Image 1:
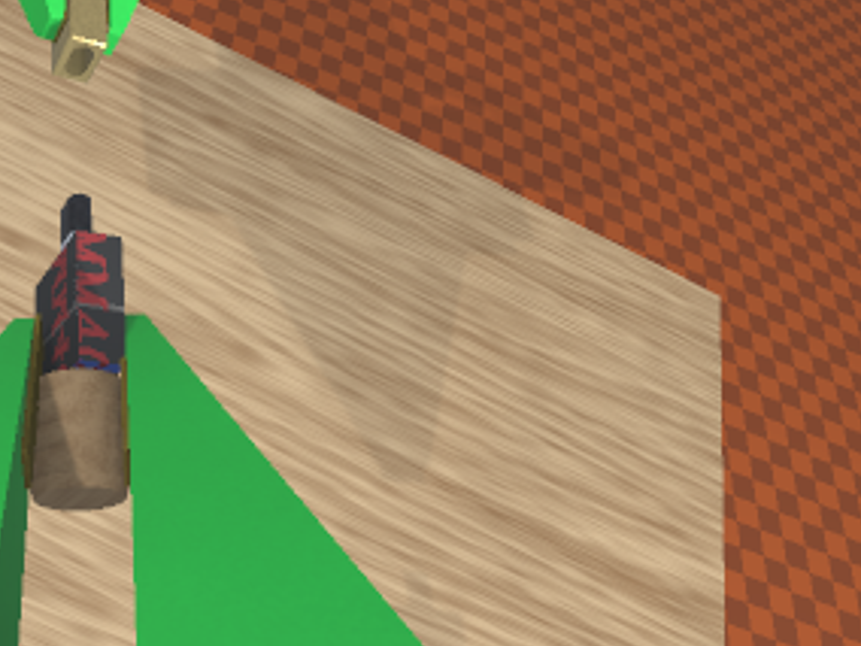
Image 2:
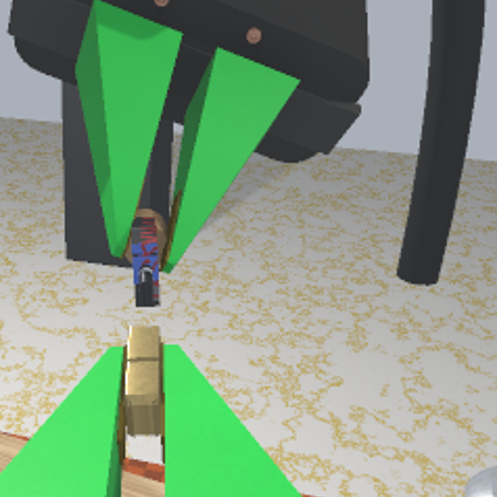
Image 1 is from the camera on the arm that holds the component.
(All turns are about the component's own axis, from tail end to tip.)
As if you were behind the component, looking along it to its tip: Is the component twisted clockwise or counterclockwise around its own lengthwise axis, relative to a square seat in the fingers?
Clockwise
